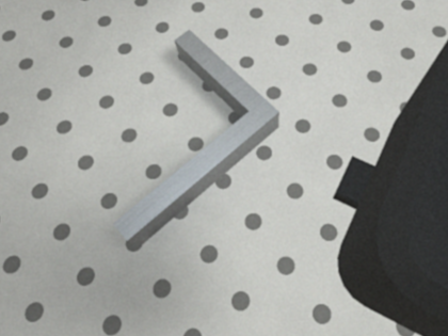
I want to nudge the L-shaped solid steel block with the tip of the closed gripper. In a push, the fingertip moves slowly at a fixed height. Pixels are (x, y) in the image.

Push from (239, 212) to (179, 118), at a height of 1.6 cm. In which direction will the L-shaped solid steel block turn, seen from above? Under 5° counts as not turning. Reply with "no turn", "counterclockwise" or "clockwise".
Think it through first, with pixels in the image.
In the image, it goes mostly up.
The center of mass is at (210, 131).
The push's line passes left of the center of mass.
Pushing up, left of the center of mass, turns it clockwise.
Answer: clockwise
